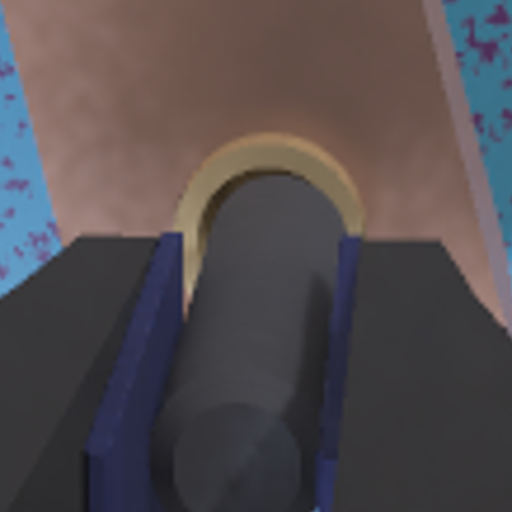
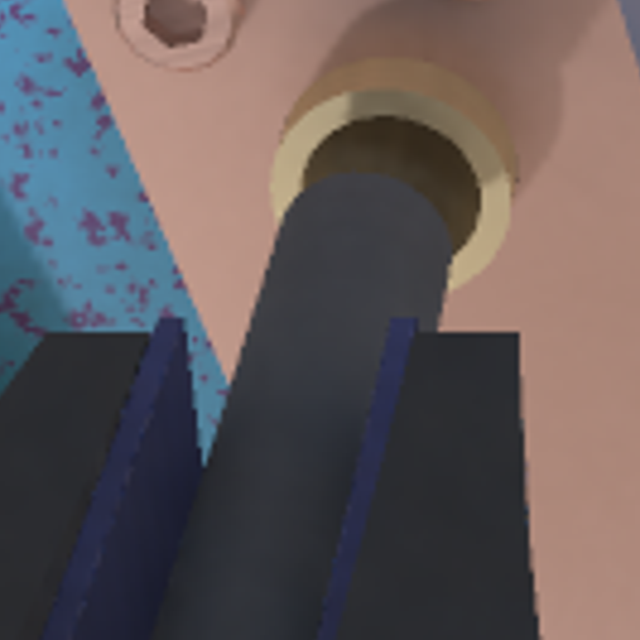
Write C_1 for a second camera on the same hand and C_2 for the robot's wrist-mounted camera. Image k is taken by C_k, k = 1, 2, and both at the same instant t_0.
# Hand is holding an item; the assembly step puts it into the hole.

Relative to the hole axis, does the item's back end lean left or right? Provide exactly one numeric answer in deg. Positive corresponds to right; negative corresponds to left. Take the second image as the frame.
-1
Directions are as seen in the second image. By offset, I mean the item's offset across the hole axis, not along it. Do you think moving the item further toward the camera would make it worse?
No
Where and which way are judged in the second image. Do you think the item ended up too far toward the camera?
No
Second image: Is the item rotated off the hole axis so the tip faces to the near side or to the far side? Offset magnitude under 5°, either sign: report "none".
none
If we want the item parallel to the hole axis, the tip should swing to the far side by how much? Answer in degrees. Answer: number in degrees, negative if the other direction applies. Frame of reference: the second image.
-1
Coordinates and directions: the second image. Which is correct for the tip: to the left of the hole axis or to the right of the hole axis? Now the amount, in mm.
0.6 mm left
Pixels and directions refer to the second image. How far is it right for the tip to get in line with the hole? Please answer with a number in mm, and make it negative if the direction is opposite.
0.6
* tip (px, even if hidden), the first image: x=279, y=240
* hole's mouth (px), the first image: x=268, y=240
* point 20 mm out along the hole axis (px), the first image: x=250, y=316
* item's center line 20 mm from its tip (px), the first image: x=263, y=328
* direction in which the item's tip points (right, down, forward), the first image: [0.06, -0.01, 1.00]
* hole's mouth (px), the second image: x=391, y=197
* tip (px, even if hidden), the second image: x=367, y=238
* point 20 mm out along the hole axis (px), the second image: x=341, y=416
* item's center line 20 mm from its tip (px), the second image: x=312, y=456
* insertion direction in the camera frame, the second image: [0.00, -0.56, 0.83]
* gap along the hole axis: 3.0 mm
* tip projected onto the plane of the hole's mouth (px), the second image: x=374, y=208
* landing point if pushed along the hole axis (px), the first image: x=282, y=230
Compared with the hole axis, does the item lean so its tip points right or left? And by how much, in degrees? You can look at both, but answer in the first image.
0°
